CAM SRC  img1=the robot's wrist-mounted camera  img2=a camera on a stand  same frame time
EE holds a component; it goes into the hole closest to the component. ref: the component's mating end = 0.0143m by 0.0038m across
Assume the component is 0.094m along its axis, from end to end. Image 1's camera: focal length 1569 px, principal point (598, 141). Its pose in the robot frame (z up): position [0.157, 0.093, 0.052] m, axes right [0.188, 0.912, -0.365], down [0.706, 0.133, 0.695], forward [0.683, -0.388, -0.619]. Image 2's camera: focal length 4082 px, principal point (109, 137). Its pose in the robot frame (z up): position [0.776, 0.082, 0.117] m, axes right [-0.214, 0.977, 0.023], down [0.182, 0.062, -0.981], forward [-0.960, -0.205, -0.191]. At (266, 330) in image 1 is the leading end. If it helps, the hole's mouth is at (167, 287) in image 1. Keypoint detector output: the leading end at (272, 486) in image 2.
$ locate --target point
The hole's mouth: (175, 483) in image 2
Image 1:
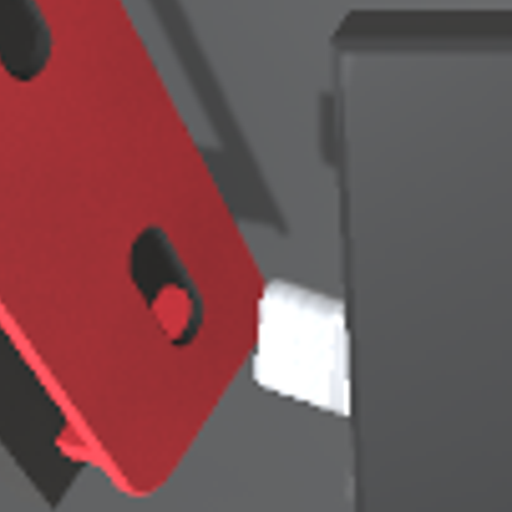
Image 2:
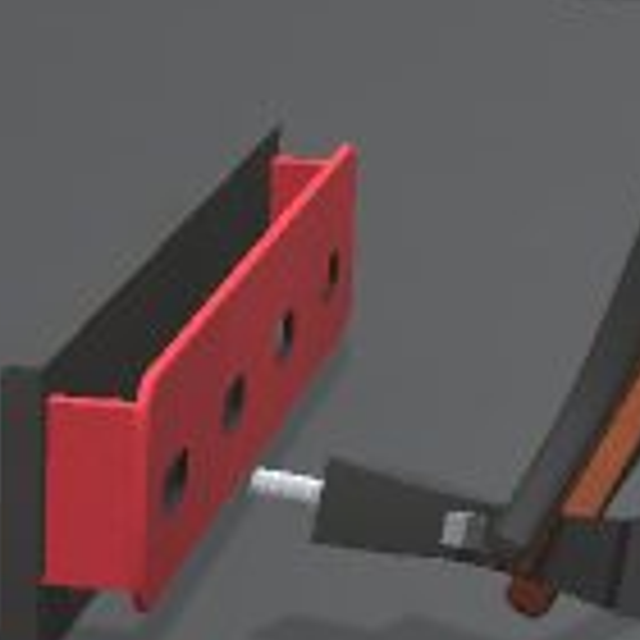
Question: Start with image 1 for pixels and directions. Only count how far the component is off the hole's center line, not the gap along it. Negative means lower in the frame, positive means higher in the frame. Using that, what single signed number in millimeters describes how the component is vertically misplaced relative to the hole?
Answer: -2.3 mm
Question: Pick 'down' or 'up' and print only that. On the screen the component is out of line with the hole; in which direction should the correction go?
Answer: up
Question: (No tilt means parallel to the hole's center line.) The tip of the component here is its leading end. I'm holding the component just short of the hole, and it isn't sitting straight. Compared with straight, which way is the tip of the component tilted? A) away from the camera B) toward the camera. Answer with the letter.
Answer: B
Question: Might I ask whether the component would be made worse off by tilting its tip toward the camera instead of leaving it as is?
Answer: Yes
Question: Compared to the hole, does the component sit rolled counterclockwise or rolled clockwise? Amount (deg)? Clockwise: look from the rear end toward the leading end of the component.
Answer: 17° clockwise
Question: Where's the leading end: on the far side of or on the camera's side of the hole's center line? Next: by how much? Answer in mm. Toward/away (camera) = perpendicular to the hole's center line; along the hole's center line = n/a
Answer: 1.1 mm to the far side
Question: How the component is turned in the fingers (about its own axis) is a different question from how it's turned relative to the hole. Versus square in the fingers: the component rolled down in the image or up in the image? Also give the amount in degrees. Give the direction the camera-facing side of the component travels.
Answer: 13° down
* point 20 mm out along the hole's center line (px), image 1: (320, 319)
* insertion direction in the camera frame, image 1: [-0.91, -0.13, 0.39]
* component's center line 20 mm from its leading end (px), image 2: (414, 517)
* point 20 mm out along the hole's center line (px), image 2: (328, 496)
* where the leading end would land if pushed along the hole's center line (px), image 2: (172, 478)
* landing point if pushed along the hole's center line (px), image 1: (168, 309)
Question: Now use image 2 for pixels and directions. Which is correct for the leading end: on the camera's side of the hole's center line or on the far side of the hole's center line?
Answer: camera's side
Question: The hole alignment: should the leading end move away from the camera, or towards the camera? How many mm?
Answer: 2.5 mm away
